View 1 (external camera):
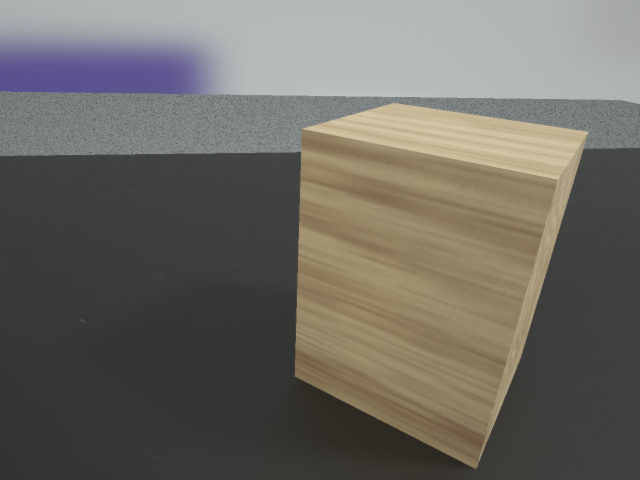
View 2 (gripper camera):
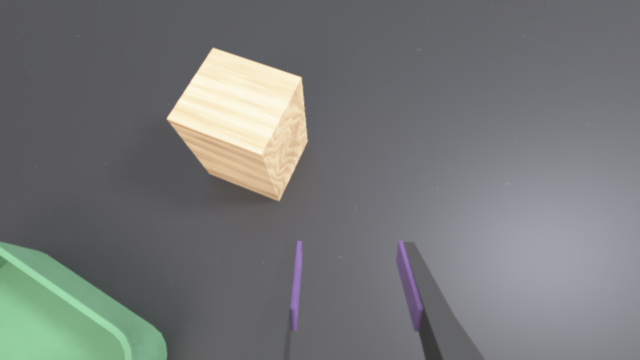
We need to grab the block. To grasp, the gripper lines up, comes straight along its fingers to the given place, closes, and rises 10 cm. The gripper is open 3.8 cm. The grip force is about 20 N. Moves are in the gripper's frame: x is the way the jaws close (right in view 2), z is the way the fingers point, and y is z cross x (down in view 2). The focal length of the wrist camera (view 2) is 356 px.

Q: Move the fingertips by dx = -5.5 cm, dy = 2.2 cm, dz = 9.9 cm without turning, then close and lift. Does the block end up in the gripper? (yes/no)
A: no
